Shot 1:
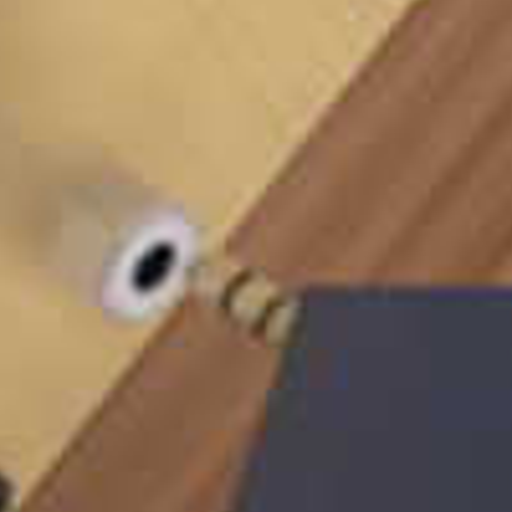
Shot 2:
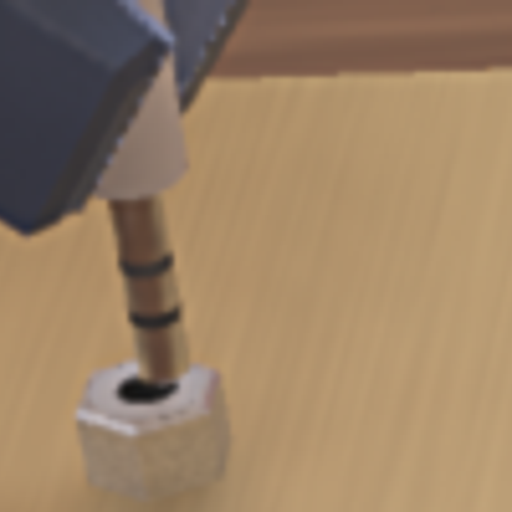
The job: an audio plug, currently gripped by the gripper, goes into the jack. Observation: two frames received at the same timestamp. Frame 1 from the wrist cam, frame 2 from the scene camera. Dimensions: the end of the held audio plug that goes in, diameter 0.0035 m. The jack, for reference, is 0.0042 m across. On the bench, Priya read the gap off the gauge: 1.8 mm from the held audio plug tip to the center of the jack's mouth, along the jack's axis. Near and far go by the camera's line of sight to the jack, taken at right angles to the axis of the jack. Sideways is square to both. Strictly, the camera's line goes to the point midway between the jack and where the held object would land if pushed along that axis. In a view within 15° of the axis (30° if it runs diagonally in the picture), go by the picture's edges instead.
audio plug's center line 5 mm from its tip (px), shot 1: (246, 298)
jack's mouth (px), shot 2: (147, 389)
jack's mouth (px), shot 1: (153, 266)
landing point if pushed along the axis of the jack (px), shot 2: (170, 401)
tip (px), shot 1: (197, 266)
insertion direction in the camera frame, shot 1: [-0.80, -0.42, 0.43]
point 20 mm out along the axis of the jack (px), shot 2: (94, 95)
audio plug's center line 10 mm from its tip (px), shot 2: (140, 231)
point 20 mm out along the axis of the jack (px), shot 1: (362, 404)
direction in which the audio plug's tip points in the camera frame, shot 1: [-0.80, -0.42, 0.43]
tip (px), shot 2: (166, 375)

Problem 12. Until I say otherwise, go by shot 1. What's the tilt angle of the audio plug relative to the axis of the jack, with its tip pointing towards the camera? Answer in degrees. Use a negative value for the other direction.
0

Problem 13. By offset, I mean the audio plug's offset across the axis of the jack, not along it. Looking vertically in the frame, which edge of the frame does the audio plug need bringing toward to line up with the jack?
The bottom edge

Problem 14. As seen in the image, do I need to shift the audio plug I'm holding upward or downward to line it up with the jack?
downward
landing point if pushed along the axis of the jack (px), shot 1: (180, 255)

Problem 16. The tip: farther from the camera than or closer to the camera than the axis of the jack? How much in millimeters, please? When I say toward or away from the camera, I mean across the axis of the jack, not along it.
farther, 1.7 mm

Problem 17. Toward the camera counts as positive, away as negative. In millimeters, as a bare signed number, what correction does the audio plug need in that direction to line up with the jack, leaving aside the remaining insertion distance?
1.7
